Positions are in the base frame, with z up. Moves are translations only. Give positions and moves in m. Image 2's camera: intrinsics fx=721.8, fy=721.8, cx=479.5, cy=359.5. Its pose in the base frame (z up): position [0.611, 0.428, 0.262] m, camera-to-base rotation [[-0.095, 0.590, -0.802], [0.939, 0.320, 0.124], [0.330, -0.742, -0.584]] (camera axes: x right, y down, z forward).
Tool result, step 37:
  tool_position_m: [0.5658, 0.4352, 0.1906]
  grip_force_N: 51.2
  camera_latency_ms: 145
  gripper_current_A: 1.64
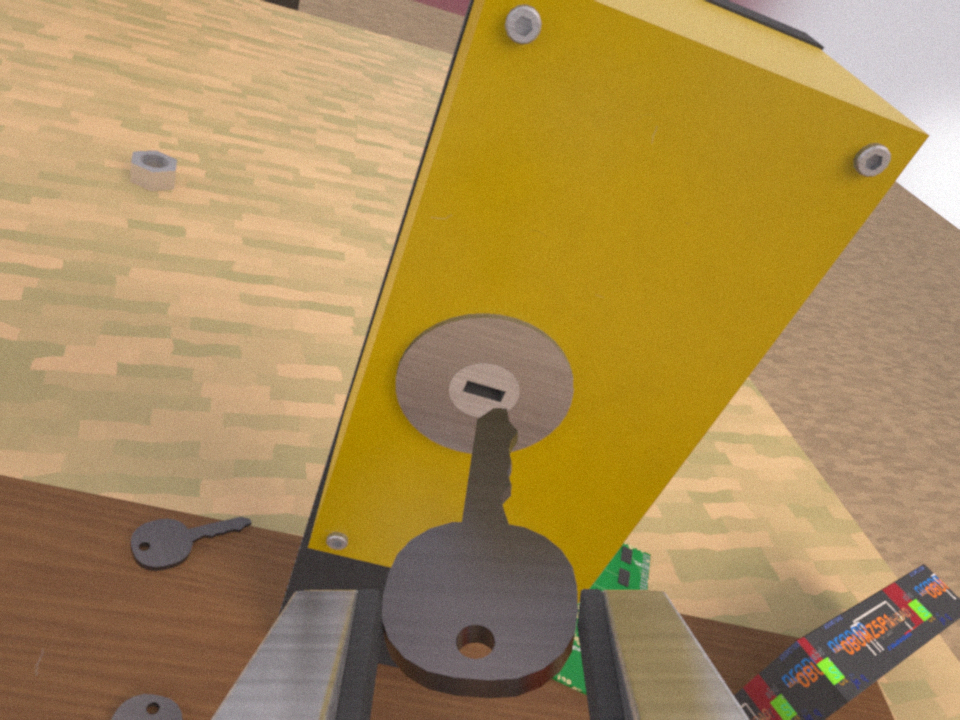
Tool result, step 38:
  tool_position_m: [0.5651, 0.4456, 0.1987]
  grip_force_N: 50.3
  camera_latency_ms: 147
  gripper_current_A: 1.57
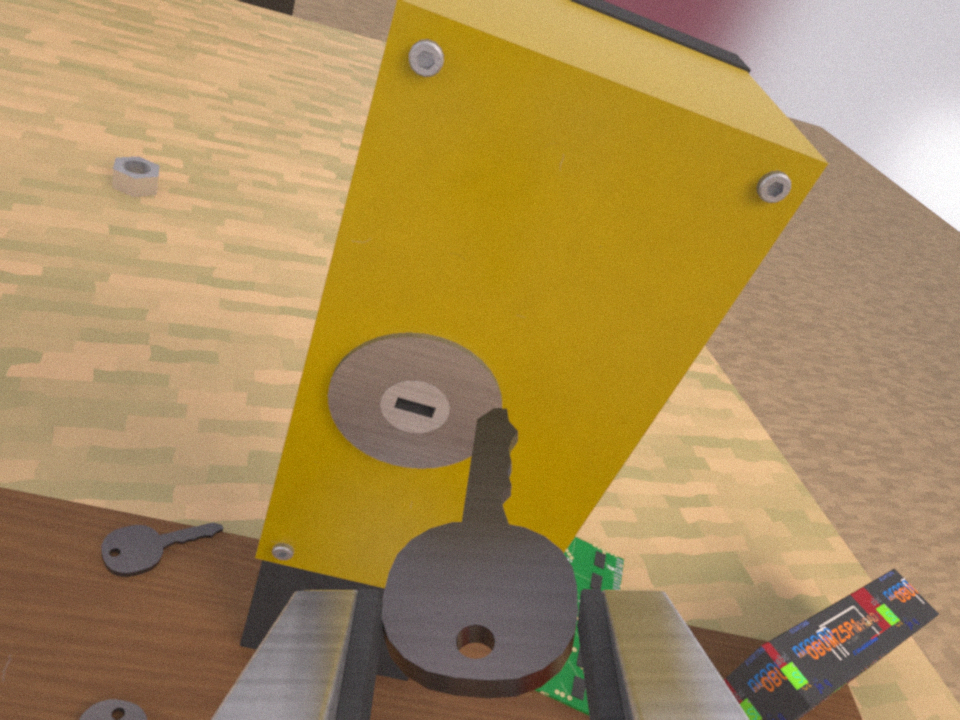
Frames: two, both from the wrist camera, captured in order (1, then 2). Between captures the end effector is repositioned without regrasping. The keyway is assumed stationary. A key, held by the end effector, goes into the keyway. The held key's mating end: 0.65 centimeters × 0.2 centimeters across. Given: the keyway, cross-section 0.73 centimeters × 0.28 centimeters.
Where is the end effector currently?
[0.5651, 0.4456, 0.1987]

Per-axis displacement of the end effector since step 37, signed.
[-0.0007, 0.0104, 0.0081]
